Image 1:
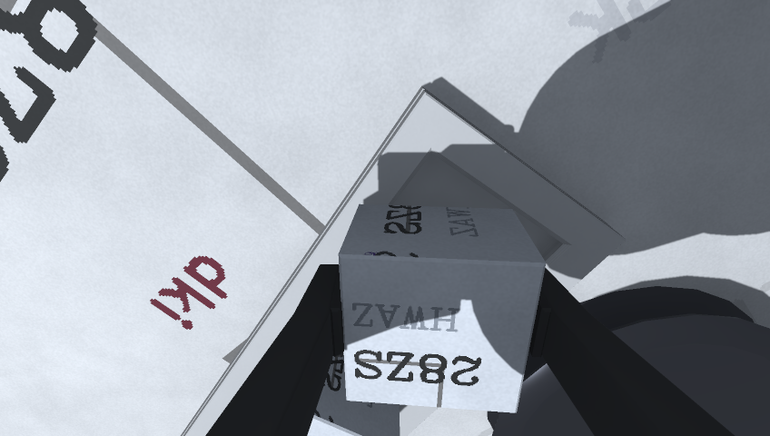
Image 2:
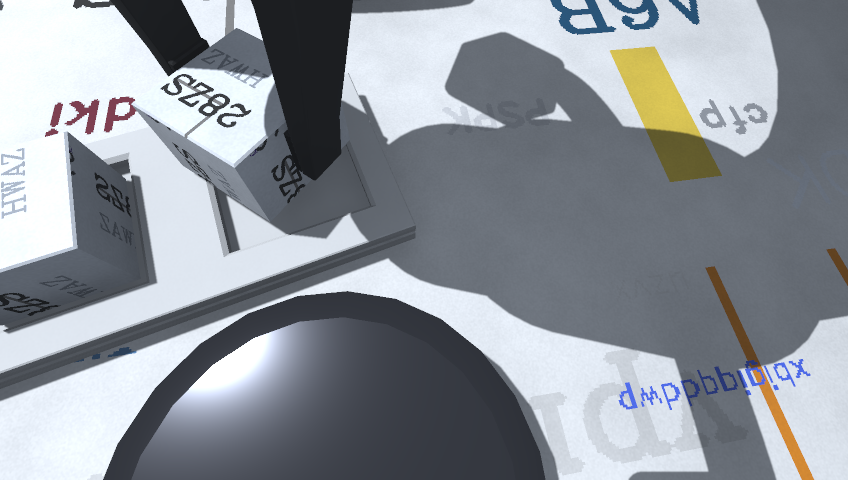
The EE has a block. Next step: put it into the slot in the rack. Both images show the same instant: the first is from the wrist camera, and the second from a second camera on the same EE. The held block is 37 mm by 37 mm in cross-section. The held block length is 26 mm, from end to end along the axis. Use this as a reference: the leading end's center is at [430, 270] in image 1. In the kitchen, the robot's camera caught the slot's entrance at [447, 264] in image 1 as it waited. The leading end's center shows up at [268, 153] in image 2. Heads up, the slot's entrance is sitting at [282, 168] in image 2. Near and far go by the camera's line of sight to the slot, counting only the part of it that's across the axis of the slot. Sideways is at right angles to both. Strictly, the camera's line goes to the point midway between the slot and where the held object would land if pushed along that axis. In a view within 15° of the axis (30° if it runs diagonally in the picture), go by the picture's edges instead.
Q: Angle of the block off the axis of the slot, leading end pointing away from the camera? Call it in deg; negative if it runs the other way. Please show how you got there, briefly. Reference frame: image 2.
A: If it were straight, the block would be seen about 39° from end-on
It's seen about 44° from end-on
Its rear end leans 44 - 39 = 5° further from the camera, so its leading end points nearer to the camera
So: -5
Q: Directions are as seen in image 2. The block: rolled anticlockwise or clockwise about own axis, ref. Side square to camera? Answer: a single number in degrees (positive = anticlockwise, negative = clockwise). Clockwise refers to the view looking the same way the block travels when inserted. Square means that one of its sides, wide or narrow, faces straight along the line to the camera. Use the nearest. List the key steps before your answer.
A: Across its leading end, its midline runs from [226, 192] to [306, 118]
Square to the camera, that would run from [212, 176] to [320, 132]
So it's rolled about 26° anticlockwise
So: 26
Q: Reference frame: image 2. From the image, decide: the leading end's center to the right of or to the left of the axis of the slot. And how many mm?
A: 1.7 mm left
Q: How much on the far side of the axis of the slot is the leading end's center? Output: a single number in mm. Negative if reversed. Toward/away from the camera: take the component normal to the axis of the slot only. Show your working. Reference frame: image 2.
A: Image 2: leading end at [268, 153], slot at [282, 168]
Image 1: leading end at [430, 270], slot at [447, 264]
Let g be the gap along the axis, d the offset away from image 2's camera, and s the offset to the right in image 2
s ≈ -1.7 mm
In image 2 it looks 6.1 mm out along the axis: 0.59 g + 0.81 d + 0.01 s = 6.1
In image 1 it looks 0.6 mm out along the axis: 0.57 g - 0.55 d - 0.61 s = 0.6
Solving: g = 3.8 mm, d = 4.8 mm
So: 4.8
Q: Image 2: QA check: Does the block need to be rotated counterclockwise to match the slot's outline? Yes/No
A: No
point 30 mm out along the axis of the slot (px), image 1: [469, 349]
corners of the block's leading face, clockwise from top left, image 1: [361, 205], [509, 210], [492, 329], [364, 321]
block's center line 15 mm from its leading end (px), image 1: [432, 306]
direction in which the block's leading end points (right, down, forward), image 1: [0.08, -0.38, 0.92]
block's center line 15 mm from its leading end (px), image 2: [251, 119]
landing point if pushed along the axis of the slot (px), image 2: [272, 160]
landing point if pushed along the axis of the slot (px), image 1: [429, 262]
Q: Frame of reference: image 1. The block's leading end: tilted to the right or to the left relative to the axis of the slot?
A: right
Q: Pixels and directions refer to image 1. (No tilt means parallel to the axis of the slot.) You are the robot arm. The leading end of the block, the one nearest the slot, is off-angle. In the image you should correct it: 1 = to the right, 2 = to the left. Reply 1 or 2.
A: 2
